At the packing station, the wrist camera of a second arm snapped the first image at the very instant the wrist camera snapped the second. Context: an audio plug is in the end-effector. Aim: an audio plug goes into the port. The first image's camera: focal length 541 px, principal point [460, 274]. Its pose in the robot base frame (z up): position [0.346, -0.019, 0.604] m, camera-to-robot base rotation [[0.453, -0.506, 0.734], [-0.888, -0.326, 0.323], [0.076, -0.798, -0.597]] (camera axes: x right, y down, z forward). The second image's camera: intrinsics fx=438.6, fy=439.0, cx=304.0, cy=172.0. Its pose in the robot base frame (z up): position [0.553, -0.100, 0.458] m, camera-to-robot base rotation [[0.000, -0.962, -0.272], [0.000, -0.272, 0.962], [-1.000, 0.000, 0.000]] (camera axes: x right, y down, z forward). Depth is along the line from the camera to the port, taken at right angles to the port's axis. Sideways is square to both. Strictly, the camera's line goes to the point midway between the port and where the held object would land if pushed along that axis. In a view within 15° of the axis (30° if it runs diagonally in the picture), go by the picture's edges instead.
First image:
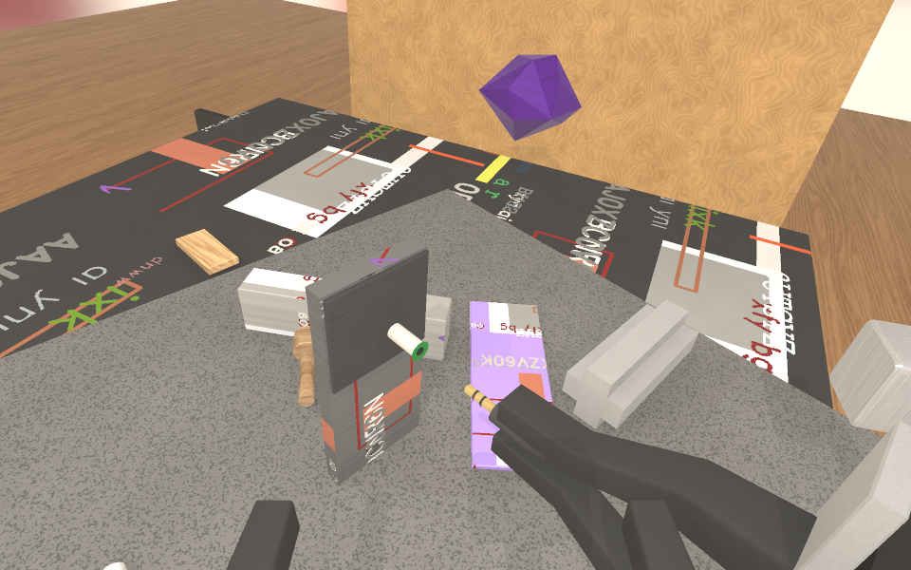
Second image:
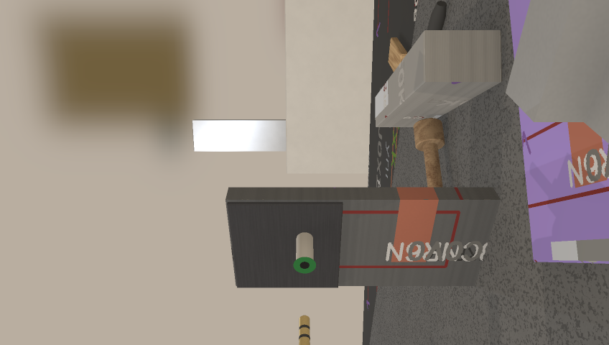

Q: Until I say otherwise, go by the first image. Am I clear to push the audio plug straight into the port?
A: Yes. It's lined up and straight, so guide it straight in.
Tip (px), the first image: [466, 387]
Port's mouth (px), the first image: [420, 351]
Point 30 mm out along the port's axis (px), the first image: [478, 397]
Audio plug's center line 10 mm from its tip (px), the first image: [487, 404]
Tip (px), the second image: [304, 317]
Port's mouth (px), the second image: [304, 265]
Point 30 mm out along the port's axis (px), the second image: [304, 332]
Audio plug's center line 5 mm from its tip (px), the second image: [304, 330]
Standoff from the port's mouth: 24.2 mm
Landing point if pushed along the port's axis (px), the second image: [304, 265]
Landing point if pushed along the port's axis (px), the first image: [420, 350]
